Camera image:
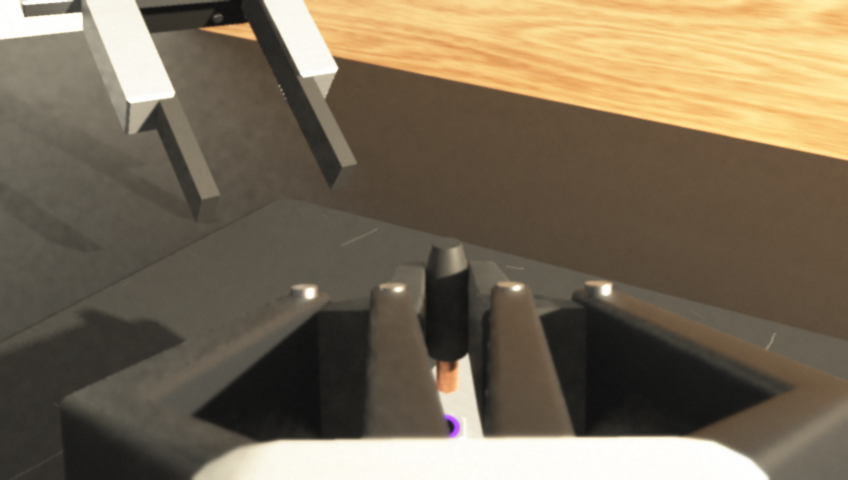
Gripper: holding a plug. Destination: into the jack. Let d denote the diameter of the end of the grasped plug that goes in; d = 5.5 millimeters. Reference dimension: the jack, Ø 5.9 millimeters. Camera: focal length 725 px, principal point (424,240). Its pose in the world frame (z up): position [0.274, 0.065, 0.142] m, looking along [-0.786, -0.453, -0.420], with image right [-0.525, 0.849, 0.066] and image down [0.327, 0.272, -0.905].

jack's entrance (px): (443,427)
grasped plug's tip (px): (447,389)
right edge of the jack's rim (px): (454,427)
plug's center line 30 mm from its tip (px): (446,279)
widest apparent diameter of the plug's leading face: 16 px
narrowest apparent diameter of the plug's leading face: 9 px
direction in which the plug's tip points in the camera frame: [0.02, 0.92, 0.39]
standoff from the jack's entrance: 9.4 mm
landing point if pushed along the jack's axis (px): (448,415)
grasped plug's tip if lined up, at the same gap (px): (442,400)
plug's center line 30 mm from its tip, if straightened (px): (445,292)

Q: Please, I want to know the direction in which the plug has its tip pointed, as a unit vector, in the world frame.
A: [-0.02, 0.09, -1.00]

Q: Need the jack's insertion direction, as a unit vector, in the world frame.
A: [-0.19, 0.00, -0.98]

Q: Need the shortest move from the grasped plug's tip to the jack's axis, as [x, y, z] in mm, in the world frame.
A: [3.8, 0.8, -0.7]

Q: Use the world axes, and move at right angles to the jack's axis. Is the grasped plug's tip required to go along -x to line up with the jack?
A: no

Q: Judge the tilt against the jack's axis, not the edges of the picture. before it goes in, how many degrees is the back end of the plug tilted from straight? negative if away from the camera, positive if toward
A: -11°

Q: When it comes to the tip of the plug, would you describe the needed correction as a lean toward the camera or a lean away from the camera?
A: Away

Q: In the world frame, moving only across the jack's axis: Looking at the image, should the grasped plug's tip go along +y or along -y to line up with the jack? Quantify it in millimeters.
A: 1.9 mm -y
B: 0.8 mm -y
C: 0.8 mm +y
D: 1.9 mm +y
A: C

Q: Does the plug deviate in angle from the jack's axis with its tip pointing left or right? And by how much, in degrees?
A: left, 1 degree

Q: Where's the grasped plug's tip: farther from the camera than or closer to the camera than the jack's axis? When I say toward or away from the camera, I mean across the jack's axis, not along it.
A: farther

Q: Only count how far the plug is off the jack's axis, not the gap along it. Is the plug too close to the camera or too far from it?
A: Too far
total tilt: 11 degrees
